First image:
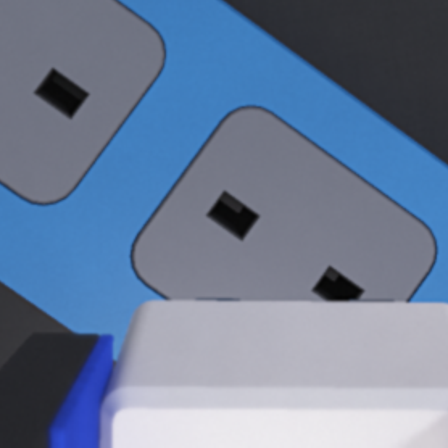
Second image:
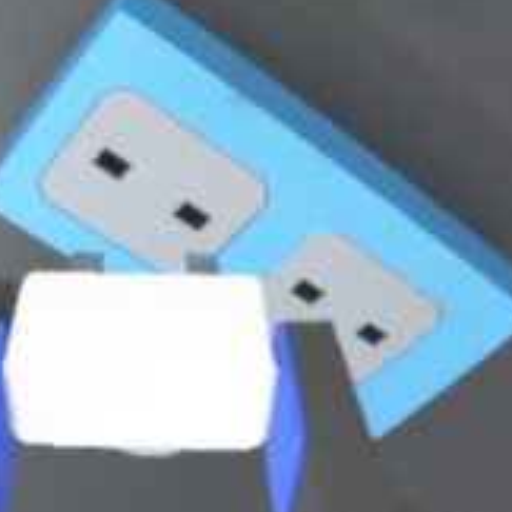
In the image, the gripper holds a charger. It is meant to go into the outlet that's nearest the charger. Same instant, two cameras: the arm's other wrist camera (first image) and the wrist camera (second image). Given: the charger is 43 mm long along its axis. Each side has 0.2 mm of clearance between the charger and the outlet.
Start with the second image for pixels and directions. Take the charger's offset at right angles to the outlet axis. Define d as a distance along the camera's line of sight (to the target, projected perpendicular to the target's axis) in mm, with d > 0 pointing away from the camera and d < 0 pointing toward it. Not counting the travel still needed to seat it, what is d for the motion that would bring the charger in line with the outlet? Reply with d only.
1.0

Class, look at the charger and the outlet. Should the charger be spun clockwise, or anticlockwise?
clockwise

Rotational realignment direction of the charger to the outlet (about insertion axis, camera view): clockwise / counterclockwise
clockwise

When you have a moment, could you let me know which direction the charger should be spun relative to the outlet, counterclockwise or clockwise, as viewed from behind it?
Clockwise

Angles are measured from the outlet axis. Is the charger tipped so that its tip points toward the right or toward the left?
Its tip points toward the left.

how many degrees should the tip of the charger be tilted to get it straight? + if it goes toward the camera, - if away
+4.9°
